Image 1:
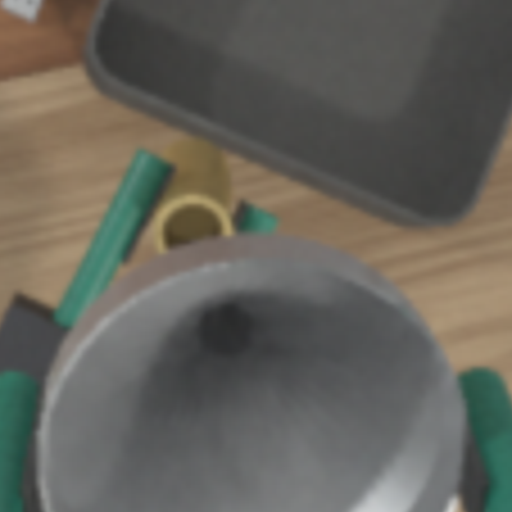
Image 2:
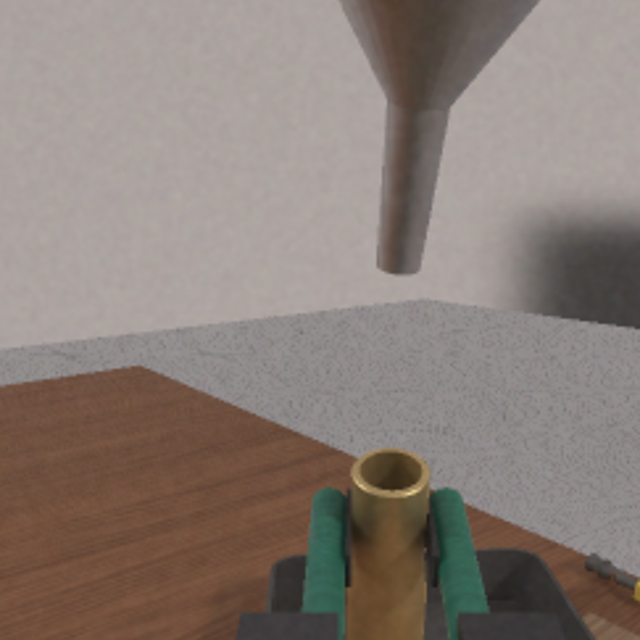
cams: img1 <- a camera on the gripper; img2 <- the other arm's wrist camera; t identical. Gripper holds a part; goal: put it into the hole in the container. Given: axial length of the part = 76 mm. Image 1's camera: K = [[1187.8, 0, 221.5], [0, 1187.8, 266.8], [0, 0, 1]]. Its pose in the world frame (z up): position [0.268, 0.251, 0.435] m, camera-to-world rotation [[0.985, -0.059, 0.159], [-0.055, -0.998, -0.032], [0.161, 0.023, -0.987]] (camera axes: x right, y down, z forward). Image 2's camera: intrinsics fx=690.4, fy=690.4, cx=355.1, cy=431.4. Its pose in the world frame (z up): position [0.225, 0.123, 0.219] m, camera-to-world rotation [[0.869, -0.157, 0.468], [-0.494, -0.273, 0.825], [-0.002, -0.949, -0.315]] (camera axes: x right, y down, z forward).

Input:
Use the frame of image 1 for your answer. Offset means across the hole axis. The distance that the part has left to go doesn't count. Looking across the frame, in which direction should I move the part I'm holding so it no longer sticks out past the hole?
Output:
To the left.
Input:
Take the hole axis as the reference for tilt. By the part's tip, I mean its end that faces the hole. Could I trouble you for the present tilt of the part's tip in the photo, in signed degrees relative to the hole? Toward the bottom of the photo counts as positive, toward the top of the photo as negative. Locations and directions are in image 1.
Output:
-4°
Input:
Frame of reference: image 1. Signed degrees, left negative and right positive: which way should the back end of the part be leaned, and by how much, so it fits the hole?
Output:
-3°
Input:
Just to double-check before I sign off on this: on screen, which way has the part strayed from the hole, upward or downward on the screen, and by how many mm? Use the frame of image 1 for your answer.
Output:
Upward, 5.9 mm
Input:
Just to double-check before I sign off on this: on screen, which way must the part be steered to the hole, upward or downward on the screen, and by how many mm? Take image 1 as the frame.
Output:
Downward, 5.9 mm
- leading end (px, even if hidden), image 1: (212, 267)
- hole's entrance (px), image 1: (193, 234)
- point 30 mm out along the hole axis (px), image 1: (193, 271)
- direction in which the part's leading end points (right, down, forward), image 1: [-0.09, -0.35, 0.93]
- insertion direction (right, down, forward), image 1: [-0.03, -0.28, 0.96]
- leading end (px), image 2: (398, 265)
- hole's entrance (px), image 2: (391, 470)
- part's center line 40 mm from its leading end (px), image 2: (426, 42)
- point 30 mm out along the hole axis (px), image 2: (395, 358)
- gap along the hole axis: 47.5 mm
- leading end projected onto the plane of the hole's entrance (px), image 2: (391, 452)
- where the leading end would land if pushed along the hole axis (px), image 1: (208, 209)
